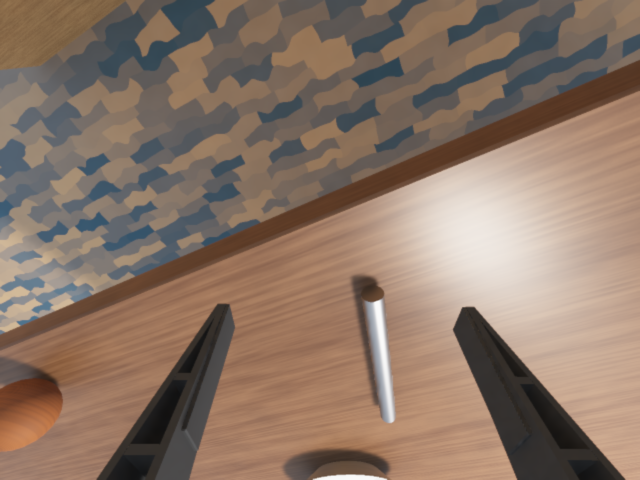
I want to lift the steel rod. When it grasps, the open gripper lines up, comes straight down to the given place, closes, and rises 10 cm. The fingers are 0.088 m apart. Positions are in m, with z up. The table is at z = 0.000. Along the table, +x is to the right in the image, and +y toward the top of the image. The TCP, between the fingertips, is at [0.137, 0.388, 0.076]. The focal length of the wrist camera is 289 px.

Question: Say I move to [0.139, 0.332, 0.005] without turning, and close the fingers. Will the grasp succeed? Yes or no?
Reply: No

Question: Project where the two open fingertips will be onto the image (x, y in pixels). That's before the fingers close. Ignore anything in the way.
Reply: [275, 289] and [399, 290]

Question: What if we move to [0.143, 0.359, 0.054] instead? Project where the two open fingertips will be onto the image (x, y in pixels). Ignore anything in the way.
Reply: [265, 318] and [437, 320]

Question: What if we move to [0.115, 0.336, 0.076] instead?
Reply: [208, 385] and [385, 387]
